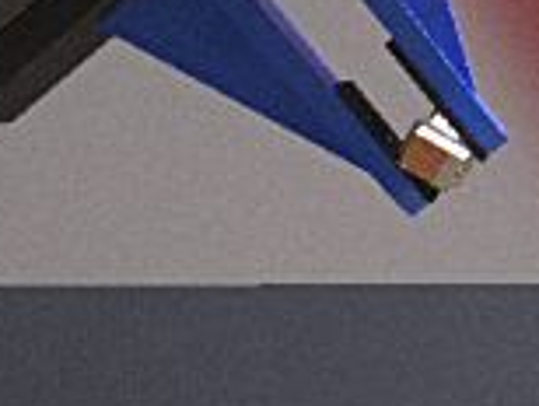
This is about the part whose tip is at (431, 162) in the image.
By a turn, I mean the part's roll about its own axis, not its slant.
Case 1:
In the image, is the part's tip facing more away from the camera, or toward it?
Toward
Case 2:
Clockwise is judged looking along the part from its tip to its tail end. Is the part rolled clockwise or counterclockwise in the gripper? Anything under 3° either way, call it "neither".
Counterclockwise
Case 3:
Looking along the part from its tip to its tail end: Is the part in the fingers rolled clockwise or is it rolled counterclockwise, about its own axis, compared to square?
Counterclockwise
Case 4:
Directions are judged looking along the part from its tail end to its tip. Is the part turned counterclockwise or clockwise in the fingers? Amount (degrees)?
20° clockwise
